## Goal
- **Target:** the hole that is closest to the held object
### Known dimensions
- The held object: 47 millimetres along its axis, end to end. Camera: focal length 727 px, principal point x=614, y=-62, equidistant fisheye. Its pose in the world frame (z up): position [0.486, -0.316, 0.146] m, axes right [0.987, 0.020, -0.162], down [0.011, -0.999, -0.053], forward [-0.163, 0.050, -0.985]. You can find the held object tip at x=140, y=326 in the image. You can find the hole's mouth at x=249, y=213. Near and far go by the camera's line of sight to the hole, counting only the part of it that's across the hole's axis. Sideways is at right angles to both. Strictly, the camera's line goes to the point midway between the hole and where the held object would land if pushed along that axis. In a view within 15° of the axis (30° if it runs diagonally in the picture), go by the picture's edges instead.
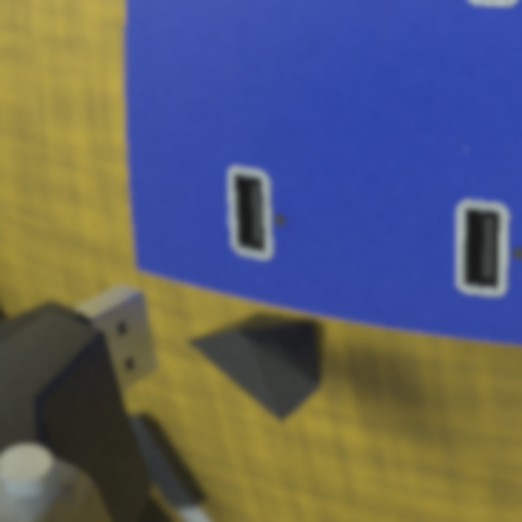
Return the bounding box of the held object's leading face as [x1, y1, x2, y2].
[121, 283, 159, 368]
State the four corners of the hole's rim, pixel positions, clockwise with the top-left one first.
x=234, y=172, x=262, y=178, x=266, y=253, x=237, y=247
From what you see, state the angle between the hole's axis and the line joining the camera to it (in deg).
34
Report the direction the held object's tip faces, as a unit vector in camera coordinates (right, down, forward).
[0.10, 0.06, 0.99]
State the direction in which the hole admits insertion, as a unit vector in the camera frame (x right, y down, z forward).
[0.00, 0.04, 1.00]
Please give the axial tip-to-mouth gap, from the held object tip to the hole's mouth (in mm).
24
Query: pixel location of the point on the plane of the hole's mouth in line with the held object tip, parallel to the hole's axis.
x=221, y=266
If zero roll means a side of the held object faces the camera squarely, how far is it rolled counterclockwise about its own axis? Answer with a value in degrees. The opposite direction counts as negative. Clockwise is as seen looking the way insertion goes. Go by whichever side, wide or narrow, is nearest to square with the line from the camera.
-34
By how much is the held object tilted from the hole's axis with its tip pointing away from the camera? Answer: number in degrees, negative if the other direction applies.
-4
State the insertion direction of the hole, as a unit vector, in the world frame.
[-0.16, 0.01, -0.99]
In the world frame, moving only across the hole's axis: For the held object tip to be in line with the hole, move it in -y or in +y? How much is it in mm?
10 mm +y
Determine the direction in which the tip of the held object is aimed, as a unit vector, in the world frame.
[-0.06, -0.01, -1.00]
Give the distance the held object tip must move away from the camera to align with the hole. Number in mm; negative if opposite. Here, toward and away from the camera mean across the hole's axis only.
-11
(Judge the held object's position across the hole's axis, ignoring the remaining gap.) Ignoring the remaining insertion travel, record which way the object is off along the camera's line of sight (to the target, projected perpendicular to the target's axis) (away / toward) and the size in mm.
Away, 11 mm
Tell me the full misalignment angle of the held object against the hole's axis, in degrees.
6
